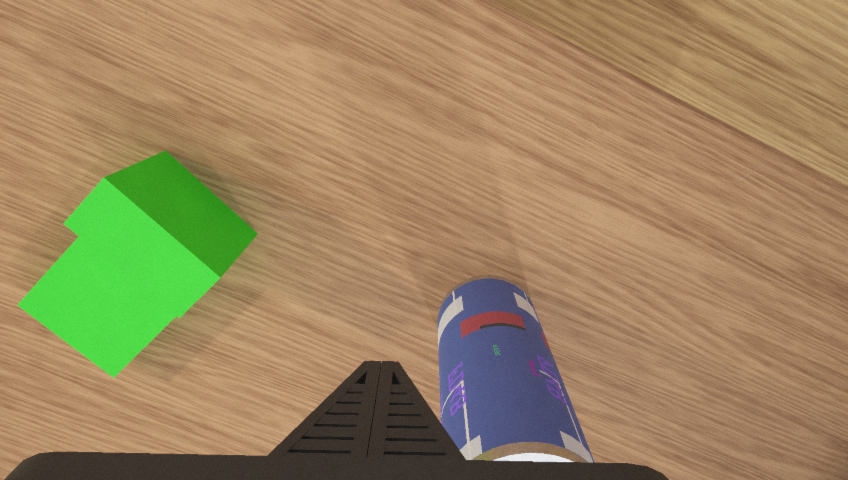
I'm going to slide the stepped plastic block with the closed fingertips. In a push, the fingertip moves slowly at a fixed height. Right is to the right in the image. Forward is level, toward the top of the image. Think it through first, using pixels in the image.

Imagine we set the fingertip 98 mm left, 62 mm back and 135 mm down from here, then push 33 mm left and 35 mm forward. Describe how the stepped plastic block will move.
Center of mass: (147, 257)
Path: (218, 326) to (144, 264)
Looking along the push, its line passes 9 mm left of the center of mass.
Pushing on the left turns it clockwise.
Answer: It slides, and turns clockwise by about 25° (seen from above).
